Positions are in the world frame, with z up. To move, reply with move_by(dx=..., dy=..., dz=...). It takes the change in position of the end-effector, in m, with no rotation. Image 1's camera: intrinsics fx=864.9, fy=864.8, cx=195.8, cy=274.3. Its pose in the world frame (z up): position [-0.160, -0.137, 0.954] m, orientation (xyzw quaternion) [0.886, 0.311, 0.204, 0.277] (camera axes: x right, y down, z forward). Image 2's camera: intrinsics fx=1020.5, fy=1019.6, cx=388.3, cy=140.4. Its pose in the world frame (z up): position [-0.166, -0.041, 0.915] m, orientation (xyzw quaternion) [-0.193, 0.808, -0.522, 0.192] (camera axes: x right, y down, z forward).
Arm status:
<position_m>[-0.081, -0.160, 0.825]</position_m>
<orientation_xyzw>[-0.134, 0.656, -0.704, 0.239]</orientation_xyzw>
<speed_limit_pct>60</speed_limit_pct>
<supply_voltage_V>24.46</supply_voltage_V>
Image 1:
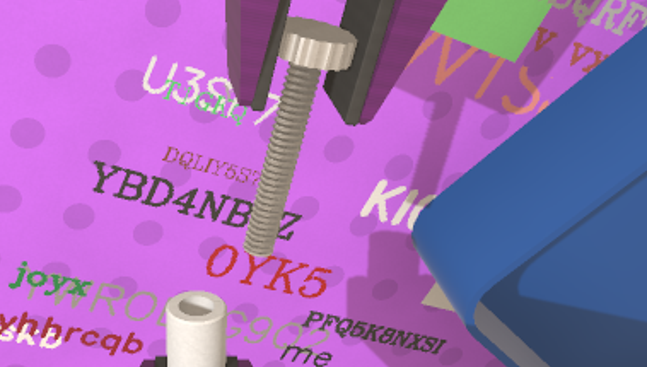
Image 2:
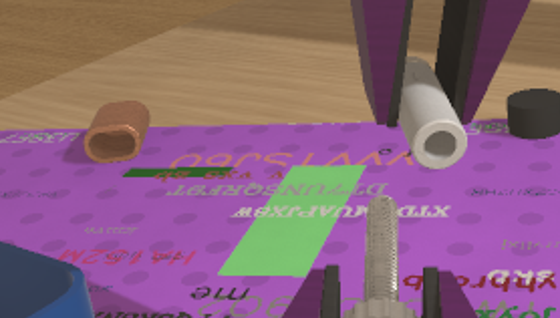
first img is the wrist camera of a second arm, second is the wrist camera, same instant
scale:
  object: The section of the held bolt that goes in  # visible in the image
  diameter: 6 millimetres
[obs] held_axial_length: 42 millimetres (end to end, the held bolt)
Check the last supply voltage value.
24.46 V

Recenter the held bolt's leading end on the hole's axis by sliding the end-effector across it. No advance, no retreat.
move_by(dx=-0.011, dy=-0.008, dz=0.008)

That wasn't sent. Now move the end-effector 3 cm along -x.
move_by(dx=-0.030, dy=0.000, dz=0.000)
